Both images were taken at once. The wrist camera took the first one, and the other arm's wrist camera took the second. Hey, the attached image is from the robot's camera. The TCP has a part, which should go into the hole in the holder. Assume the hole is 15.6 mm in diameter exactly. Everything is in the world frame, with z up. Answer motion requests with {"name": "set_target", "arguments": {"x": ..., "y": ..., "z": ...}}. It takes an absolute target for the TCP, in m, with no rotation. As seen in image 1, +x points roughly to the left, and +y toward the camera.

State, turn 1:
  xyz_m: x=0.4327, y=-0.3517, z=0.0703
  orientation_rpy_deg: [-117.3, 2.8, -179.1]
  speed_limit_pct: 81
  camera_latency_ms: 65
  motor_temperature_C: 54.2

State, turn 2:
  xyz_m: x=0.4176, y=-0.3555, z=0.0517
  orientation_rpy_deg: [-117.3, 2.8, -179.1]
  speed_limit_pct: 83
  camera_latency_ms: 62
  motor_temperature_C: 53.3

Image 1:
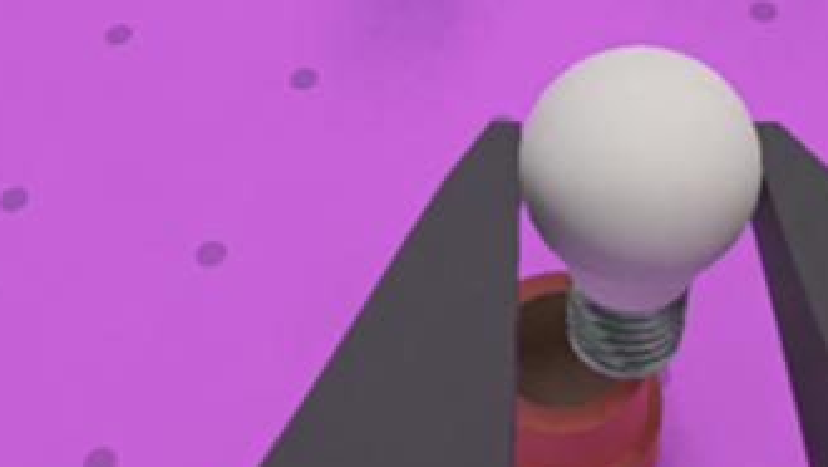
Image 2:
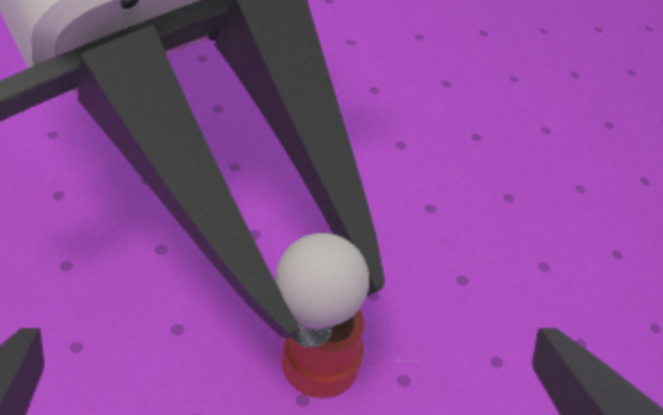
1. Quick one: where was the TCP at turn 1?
x=0.4327, y=-0.3517, z=0.0703
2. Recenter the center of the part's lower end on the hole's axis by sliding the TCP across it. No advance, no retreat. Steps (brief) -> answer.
Now at x=0.4176, y=-0.3555, z=0.0517
Move by x=0.0078, y=0.0006, z=0.0000
x: 0.4176 + 0.0078 = 0.4254
y: -0.3555 + 0.0006 = -0.3549
z: 0.0517 + 0.0000 = 0.0517
=> {"name": "set_target", "arguments": {"x": 0.4254, "y": -0.3549, "z": 0.0517}}
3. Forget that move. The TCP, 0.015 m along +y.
{"name": "set_target", "arguments": {"x": 0.4176, "y": -0.3405, "z": 0.0517}}
